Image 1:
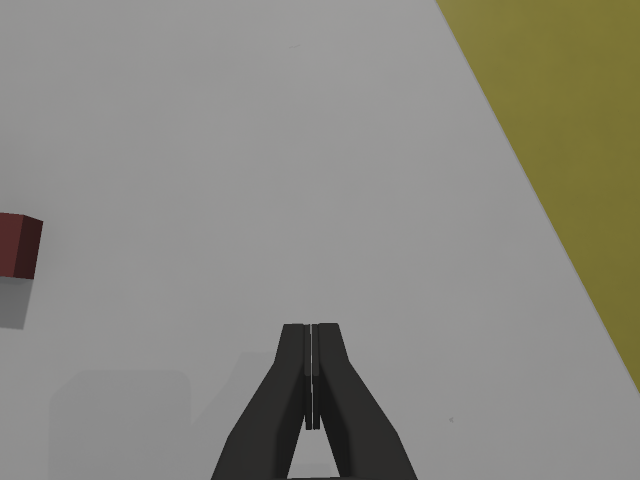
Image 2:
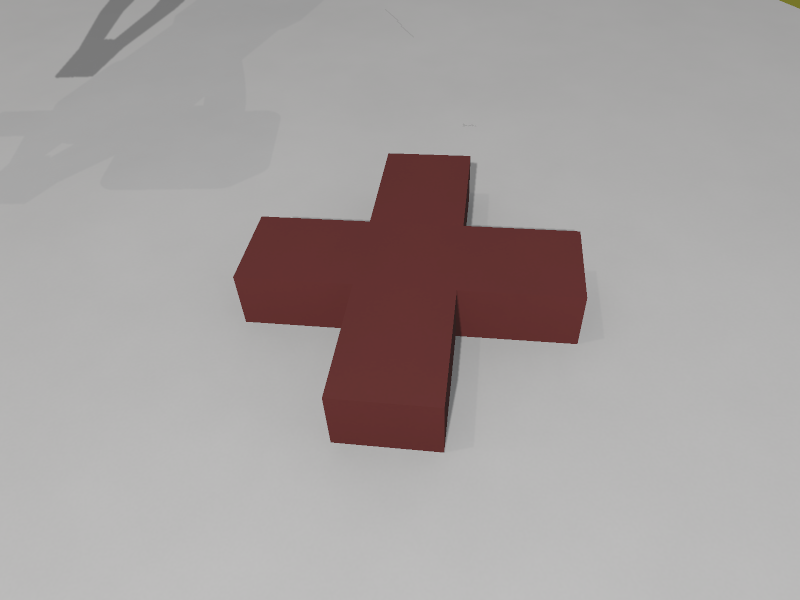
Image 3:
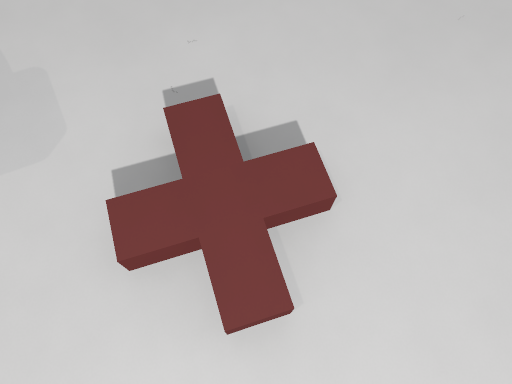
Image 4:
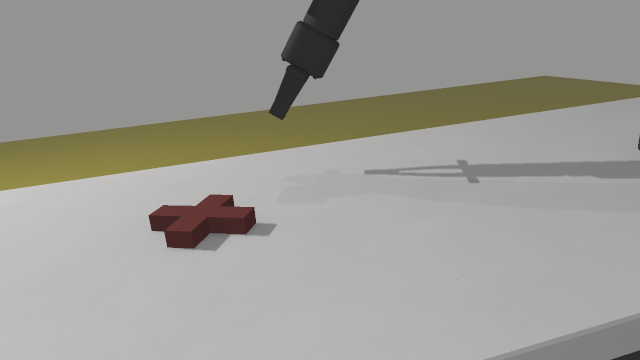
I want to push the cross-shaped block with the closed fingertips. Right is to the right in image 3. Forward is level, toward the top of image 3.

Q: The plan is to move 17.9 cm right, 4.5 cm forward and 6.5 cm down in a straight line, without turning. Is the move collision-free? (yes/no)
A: no
